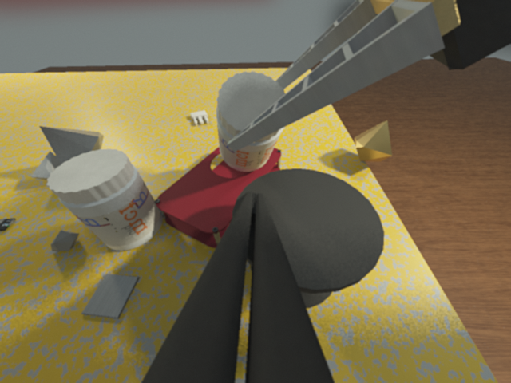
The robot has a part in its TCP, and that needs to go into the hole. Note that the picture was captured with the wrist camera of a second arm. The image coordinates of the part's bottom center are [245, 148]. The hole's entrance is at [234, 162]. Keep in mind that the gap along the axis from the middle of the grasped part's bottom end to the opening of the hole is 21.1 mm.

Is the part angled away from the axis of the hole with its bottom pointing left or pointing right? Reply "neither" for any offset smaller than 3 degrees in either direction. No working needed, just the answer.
Left

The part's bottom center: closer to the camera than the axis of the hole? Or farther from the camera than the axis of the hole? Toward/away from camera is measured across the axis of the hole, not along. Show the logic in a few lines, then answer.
Bottom at [245, 148], hole at [234, 162]
Gap along the axis ≈ 21.1 mm
Pushed straight in, it lands at [246, 163]
Its miss has a component of 2.6 px closer to the camera
Scale that way ≈ 0.51 px/mm
Offset = 2.6 / 0.51 = 5.1 mm
Answer: Closer

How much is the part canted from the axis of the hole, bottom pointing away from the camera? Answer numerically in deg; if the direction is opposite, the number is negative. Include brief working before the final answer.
If it were straight, the part would be seen about 58° from end-on
It's seen about 26° from end-on
Its tail end leans 58 - 26 = 32° closer to the camera, so its bottom points farther from the camera
Answer: 32

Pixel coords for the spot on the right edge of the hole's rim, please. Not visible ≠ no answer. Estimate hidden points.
[258, 160]

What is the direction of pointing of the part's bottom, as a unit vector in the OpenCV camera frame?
[-0.13, 0.23, 0.96]

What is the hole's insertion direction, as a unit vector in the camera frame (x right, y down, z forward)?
[0.02, 0.71, 0.71]

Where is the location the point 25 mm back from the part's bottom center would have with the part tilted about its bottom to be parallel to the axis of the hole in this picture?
[243, 126]

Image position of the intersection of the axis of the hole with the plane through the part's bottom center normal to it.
[232, 146]
